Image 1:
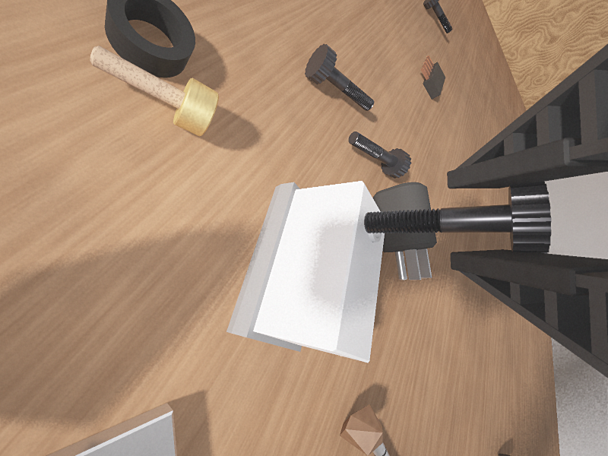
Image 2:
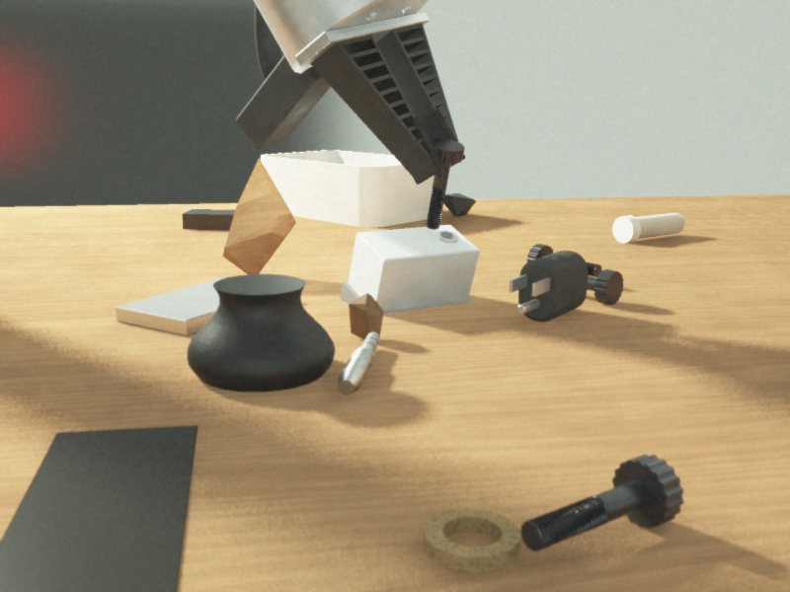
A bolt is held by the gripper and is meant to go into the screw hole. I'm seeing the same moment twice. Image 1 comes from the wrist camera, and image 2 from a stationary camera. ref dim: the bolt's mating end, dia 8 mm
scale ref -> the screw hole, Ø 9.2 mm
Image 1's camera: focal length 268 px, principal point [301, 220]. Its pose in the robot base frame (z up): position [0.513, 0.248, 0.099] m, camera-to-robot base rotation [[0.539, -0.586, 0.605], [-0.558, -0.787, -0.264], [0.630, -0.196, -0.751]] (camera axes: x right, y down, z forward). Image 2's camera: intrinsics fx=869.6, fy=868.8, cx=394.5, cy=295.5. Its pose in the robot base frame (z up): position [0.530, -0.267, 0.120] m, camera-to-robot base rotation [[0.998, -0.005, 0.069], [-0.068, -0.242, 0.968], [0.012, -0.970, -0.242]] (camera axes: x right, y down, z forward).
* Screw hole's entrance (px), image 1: [377, 226]
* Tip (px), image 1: [367, 222]
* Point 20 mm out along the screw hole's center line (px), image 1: [432, 225]
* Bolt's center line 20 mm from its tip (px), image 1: [427, 220]
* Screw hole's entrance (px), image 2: [447, 235]
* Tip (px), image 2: [432, 226]
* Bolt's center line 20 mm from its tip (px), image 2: [438, 193]
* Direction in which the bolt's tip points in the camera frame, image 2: [-0.14, 0.86, 0.49]
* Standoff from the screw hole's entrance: 0.3 mm
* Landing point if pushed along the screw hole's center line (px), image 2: [432, 227]
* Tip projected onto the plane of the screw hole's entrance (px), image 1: [367, 222]
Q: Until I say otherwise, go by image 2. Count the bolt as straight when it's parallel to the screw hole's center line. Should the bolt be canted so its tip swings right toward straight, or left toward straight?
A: Left
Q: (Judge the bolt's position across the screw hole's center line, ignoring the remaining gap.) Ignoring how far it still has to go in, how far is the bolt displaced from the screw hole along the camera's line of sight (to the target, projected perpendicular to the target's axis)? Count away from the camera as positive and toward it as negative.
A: +6.1 mm
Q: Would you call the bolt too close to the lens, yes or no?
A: No
